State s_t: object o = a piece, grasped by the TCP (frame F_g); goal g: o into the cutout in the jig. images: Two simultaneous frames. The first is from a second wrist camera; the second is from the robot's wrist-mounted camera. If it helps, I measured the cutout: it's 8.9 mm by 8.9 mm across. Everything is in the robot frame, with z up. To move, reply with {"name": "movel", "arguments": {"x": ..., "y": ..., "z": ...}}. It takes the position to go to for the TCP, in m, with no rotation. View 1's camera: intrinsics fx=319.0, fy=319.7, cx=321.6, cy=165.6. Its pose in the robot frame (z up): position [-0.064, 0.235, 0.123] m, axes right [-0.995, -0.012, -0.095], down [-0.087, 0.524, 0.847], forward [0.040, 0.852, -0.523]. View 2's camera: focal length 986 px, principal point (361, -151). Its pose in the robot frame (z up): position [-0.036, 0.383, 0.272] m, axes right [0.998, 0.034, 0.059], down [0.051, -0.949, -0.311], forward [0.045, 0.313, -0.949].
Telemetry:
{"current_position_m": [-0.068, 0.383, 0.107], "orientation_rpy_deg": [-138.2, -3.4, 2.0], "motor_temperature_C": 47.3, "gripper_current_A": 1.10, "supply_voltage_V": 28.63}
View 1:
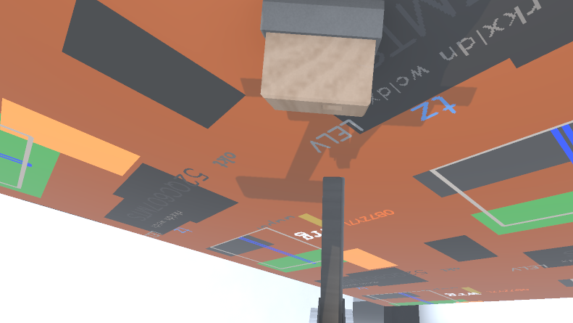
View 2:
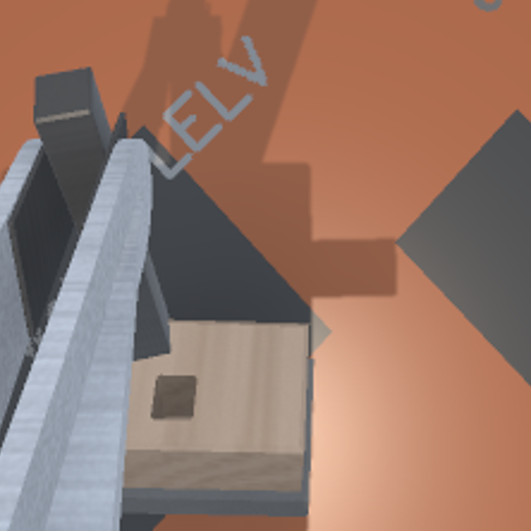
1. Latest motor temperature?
47.3 C
